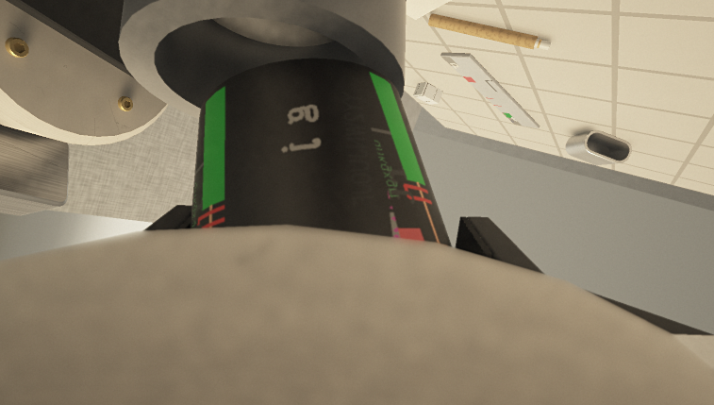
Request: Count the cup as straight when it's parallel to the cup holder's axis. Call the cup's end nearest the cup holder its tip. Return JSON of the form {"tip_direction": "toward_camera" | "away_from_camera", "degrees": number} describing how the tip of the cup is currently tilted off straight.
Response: {"tip_direction": "away_from_camera", "degrees": 6}
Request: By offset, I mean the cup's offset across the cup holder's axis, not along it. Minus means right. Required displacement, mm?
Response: 8.4 mm
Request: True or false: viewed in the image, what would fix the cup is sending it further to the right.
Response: False
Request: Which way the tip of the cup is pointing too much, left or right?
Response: It points too much to the left.
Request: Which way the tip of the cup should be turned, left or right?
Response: It should be turned to the right.
